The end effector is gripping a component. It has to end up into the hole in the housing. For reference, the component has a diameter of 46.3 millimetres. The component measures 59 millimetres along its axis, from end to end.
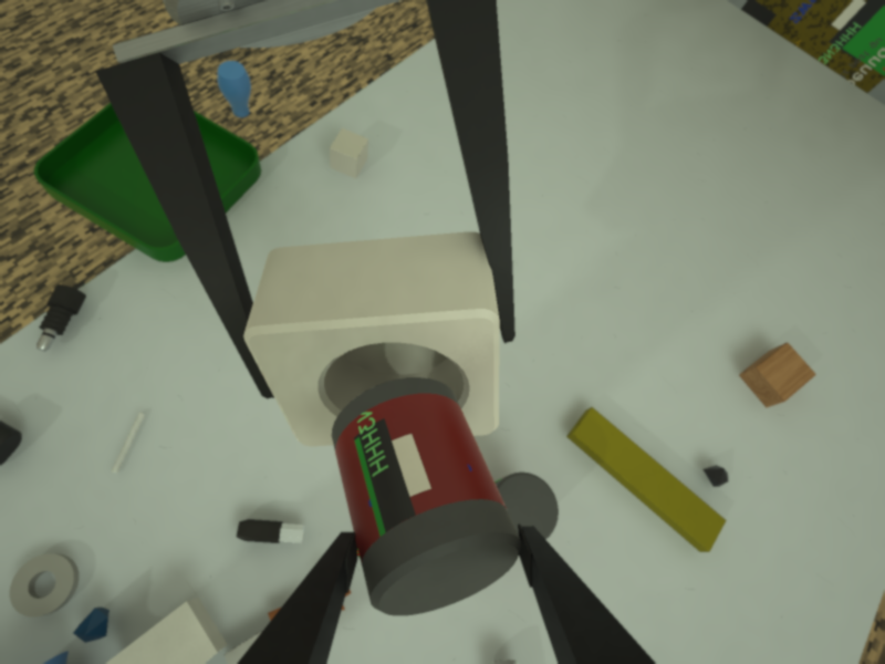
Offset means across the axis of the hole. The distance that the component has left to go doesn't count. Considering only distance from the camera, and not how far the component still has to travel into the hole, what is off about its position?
It is too far from the camera

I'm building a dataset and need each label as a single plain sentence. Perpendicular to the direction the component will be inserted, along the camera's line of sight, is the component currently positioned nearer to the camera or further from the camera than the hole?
It is positioned further from the camera.

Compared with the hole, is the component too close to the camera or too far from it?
Too far

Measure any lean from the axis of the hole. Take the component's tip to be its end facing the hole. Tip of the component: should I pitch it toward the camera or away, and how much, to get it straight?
Toward, 3°

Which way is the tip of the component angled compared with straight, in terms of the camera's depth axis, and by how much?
Away from the camera, 3°

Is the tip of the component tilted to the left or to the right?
The tip is tilted to the left.
